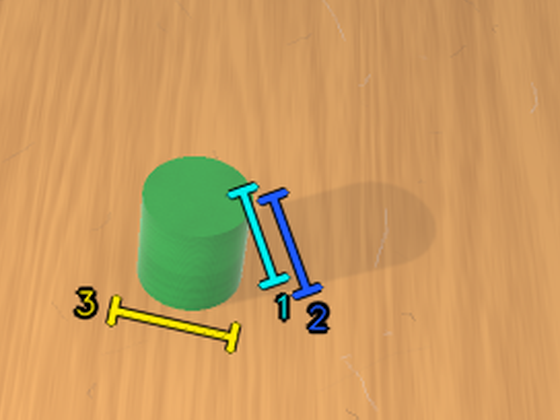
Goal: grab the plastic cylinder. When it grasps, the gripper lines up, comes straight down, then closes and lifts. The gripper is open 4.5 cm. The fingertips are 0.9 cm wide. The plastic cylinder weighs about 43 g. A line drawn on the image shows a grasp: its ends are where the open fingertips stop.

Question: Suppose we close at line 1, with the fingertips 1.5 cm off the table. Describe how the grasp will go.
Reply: A finger catches its edge, and pushes it aside.
